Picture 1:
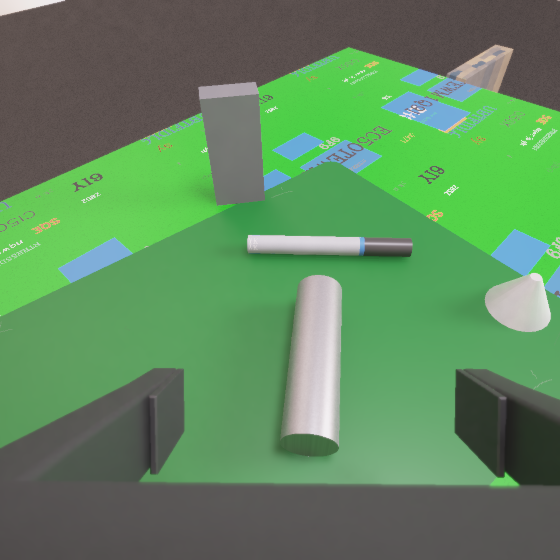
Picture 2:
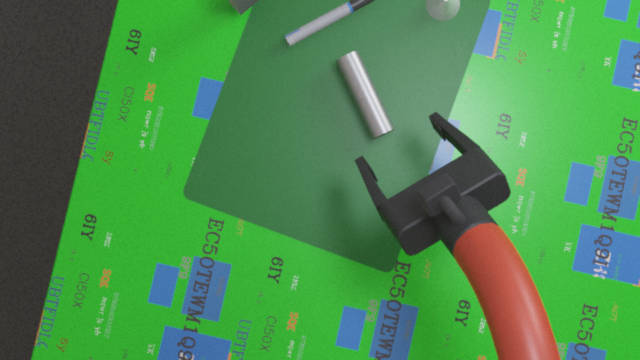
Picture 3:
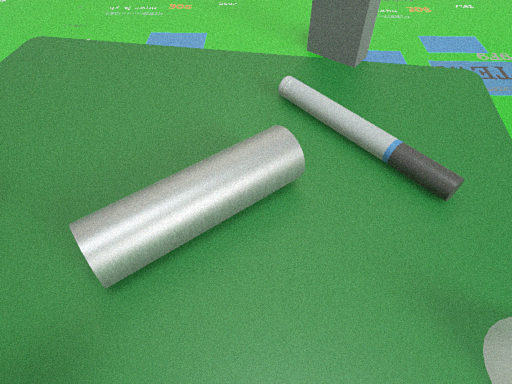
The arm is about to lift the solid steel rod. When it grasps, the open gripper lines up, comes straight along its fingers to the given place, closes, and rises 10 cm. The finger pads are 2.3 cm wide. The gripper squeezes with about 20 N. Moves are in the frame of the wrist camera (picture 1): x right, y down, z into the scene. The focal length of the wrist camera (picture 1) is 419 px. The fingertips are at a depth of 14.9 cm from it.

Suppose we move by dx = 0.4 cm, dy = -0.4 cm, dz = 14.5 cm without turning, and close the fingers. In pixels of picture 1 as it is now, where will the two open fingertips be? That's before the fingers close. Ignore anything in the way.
(237, 334) and (373, 334)

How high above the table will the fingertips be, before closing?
1.5 cm

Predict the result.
It's held firmly, and lifts cleanly.
